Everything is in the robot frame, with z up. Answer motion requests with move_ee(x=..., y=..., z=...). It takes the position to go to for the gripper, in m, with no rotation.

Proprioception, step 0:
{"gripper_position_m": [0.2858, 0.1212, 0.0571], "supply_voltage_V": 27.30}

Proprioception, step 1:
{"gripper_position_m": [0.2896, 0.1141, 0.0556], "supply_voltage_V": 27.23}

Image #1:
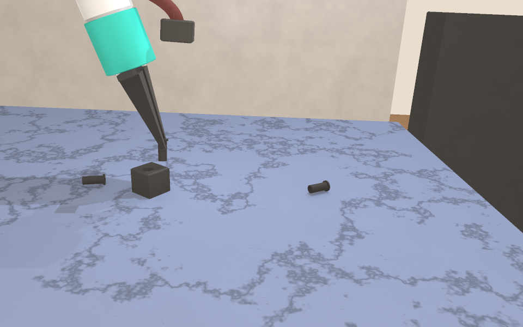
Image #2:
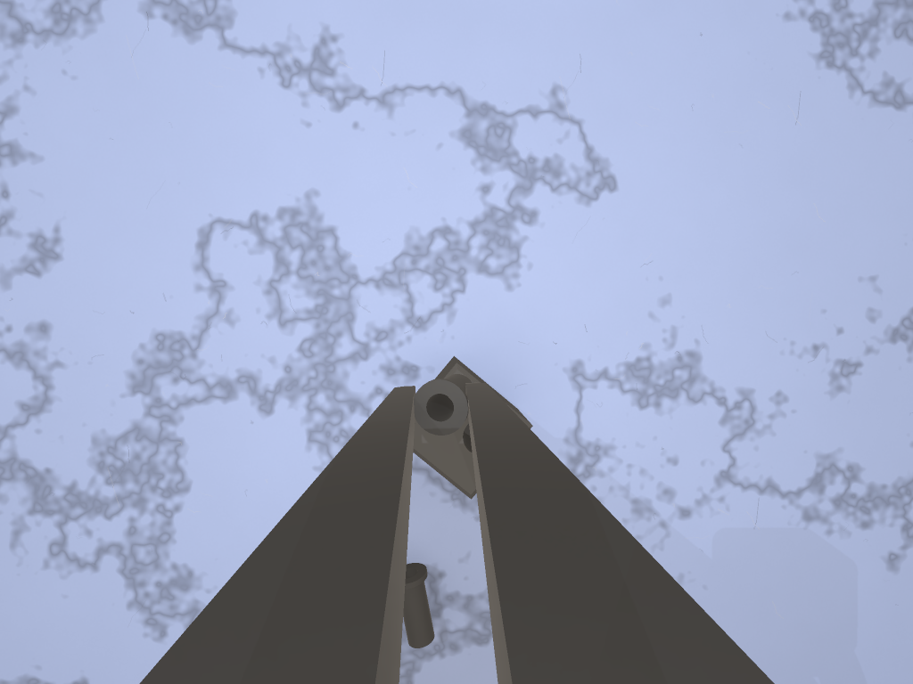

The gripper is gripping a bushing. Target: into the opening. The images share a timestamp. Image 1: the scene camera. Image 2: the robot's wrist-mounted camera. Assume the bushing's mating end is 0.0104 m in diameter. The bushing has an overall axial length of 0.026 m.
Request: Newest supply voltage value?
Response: 27.23 V
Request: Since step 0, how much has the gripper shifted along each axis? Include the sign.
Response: [0.0038, -0.0071, -0.0015]
